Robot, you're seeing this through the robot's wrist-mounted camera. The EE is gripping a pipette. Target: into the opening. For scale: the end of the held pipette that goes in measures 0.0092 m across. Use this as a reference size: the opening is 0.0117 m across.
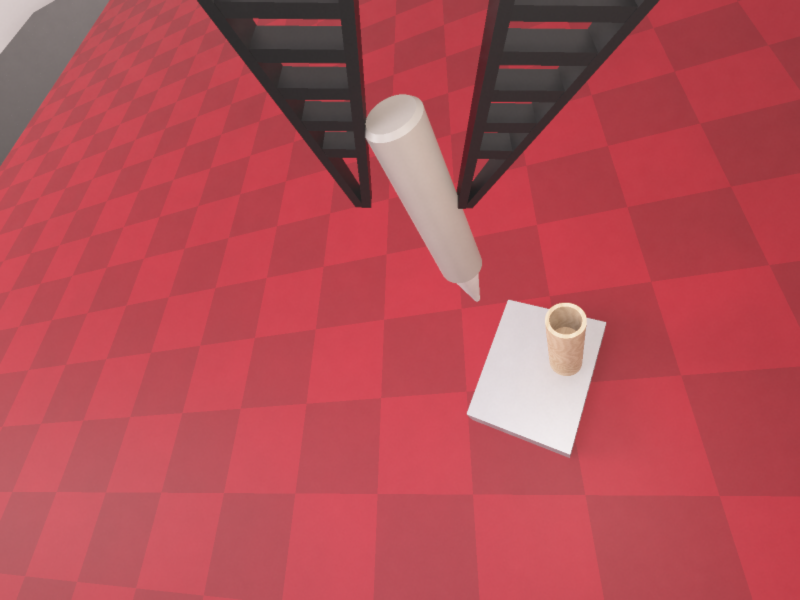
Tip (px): [477, 298]
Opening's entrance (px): [565, 320]
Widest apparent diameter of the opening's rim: 33 px
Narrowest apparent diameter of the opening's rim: 28 px
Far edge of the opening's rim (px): [561, 306]
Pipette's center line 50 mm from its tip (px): [431, 202]
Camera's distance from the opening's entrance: 16.4 cm
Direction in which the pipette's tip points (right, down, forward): [0.37, 0.45, 0.81]
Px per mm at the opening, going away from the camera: 2.5
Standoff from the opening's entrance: 31.0 mm
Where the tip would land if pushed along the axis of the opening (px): [491, 333]
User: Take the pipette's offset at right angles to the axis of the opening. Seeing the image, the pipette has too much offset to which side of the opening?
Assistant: The left
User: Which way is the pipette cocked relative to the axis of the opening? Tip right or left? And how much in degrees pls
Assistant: Right, 1°
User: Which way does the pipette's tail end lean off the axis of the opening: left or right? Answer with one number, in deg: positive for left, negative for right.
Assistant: 1
